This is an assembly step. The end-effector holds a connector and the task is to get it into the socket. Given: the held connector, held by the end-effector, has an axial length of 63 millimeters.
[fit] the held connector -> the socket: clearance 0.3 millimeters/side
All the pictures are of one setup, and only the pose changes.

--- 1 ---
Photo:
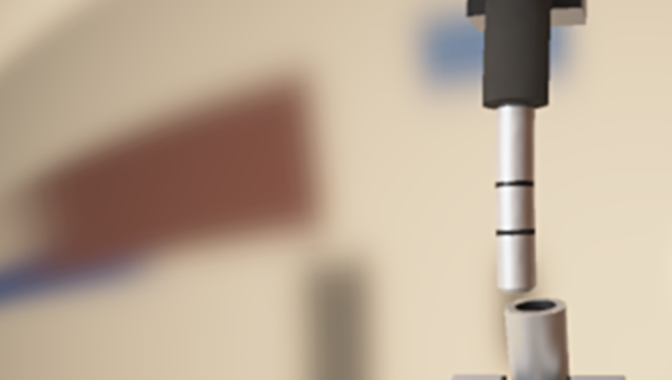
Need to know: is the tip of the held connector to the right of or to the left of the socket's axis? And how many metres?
0.0028 m left
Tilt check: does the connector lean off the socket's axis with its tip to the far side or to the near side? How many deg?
8° to the near side
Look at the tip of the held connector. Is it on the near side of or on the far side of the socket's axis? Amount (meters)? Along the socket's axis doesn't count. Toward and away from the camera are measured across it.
0.0004 m to the near side
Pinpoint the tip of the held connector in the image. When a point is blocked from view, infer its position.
(517, 291)

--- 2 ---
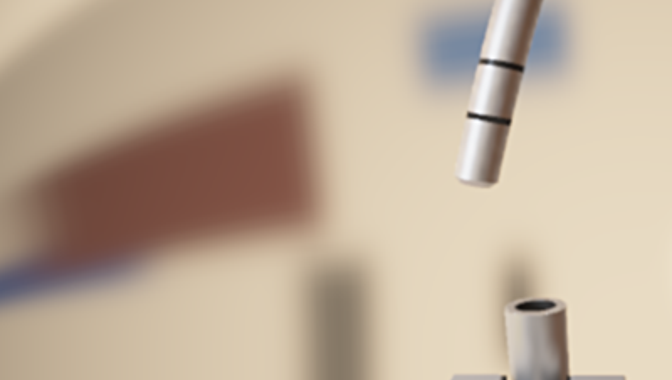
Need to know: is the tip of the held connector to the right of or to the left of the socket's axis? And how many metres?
0.0080 m left
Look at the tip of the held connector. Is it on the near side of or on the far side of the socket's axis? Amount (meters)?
0.0078 m to the near side
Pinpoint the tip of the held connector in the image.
(475, 185)

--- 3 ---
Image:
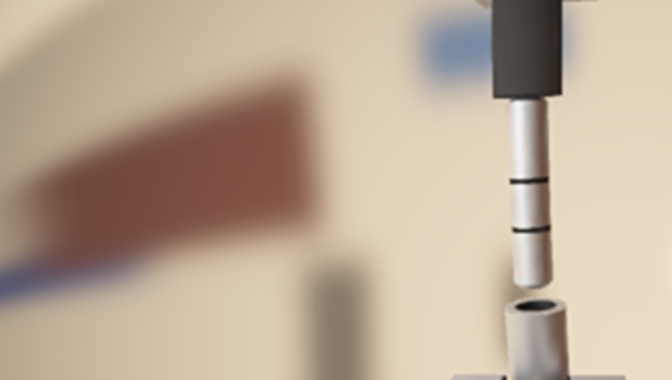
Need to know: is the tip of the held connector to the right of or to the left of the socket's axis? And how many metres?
0.0000 m
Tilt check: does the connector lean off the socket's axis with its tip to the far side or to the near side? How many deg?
0°
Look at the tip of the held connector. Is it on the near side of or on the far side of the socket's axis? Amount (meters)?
0.0000 m
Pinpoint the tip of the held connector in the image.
(534, 285)

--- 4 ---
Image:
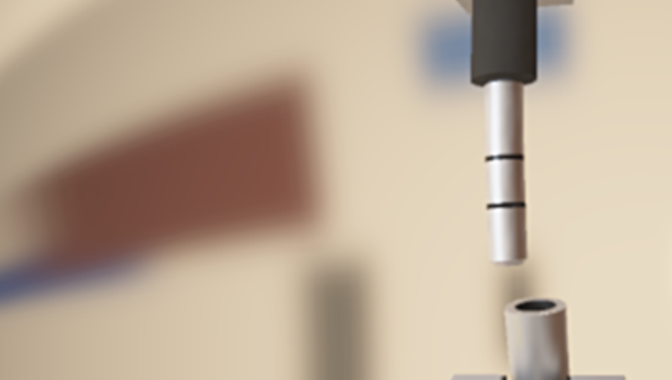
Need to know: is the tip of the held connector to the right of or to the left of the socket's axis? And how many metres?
0.0039 m left
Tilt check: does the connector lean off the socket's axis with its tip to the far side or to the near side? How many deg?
8° to the near side
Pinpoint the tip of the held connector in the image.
(508, 265)

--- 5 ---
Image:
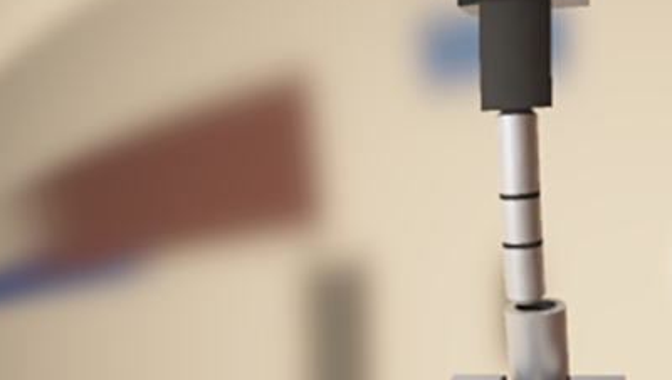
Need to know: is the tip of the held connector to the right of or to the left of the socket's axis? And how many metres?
0.0014 m left
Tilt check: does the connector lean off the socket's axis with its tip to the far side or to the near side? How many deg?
2° to the far side
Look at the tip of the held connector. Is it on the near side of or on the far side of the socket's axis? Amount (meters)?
0.0008 m to the near side
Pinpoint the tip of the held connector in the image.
(526, 299)

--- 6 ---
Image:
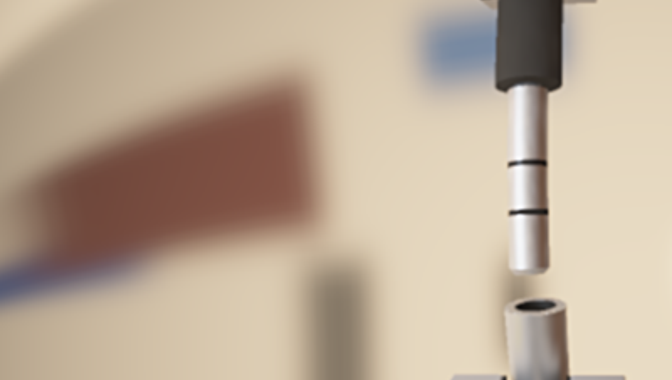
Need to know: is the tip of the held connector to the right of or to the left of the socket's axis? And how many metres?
0.0006 m left
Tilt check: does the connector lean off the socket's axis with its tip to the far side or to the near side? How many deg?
11° to the near side
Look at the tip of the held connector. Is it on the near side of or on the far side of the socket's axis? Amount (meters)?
0.0025 m to the near side
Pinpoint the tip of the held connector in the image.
(530, 274)

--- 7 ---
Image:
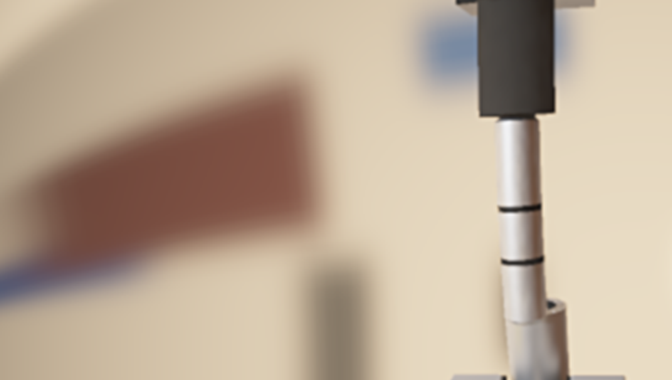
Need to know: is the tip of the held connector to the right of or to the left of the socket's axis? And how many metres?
0.0016 m left
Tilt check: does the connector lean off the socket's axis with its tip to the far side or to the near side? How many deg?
0°
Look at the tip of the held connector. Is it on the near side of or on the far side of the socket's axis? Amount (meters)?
0.0080 m to the near side
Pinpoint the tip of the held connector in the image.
(526, 320)

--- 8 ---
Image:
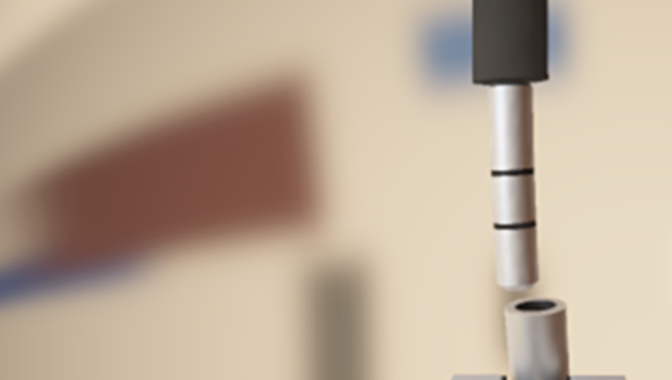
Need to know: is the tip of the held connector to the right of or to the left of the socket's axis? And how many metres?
0.0025 m left
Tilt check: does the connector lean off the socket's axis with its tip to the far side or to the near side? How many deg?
0°
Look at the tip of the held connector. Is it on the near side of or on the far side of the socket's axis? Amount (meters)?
0.0066 m to the near side
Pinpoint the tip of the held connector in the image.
(518, 286)
